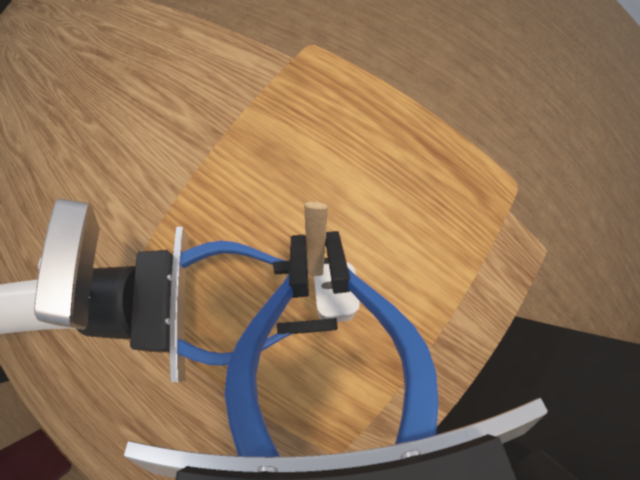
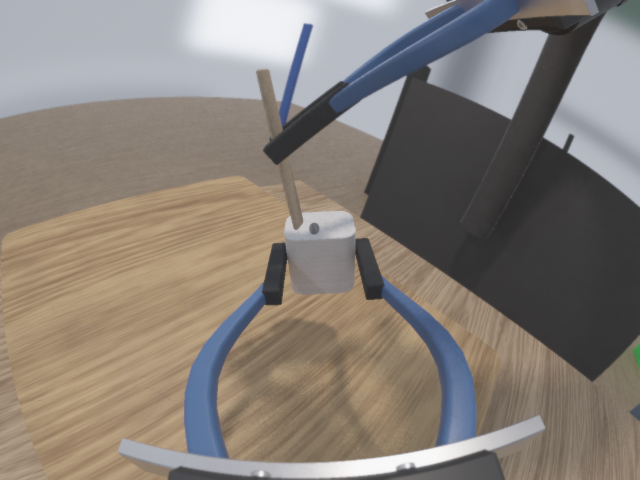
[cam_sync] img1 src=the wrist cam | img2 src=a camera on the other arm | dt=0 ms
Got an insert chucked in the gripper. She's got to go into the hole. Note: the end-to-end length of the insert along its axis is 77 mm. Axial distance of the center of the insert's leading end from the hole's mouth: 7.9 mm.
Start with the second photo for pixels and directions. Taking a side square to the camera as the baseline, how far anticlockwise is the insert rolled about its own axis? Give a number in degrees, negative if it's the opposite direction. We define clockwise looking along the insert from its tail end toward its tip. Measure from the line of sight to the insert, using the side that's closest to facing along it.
-23
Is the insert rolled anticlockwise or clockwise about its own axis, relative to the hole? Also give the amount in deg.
Clockwise, 14 degrees
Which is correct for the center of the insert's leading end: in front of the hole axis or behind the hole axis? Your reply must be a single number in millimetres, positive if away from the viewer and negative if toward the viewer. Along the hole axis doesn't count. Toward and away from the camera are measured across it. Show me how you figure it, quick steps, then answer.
The second photo: tip at (298, 225), hole at (314, 228)
The first photo: tip at (315, 273), hole at (329, 285)
Let g be the gap along the axis, d the offset away from the second photo's camera, and s the offset to the right in the second photo
s ≈ -7.8 mm
In the second photo it looks 2.1 mm out along the axis: 0.86 g + 0.51 d + 0.01 s = 2.1
In the first photo it looks -10.2 mm across the axis (right is positive): 0.98 d + 0.19 s = -10.2
Solving: g = 7.8 mm, d = -8.9 mm
=> -8.9
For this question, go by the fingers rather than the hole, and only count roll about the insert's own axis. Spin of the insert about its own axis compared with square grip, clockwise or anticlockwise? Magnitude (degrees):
Clockwise, 14 degrees
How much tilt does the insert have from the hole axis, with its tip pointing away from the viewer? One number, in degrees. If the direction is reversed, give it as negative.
-4
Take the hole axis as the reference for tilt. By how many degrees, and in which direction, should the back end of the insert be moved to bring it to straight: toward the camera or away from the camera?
4°, toward the camera
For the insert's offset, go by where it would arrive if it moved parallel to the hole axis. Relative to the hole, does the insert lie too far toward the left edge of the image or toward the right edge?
It lies too far toward the left edge.
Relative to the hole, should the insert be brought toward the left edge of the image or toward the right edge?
It should be brought toward the right edge.
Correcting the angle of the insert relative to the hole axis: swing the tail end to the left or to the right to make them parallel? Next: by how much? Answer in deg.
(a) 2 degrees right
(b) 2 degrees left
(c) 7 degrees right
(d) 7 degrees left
c
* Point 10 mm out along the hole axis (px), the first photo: (329, 281)
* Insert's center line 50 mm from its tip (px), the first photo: (315, 234)
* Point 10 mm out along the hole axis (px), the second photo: (313, 212)
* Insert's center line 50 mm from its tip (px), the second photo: (275, 126)
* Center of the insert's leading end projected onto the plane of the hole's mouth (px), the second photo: (300, 238)
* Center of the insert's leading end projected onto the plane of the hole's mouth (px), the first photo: (315, 276)
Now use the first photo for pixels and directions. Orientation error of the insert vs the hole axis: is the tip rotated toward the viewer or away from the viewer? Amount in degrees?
Toward, 8 degrees
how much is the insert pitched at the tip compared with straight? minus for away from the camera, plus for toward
+8°
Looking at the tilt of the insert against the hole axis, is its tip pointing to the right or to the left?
Left
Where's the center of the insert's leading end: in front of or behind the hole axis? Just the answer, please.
Behind
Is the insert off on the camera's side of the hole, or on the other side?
the other side
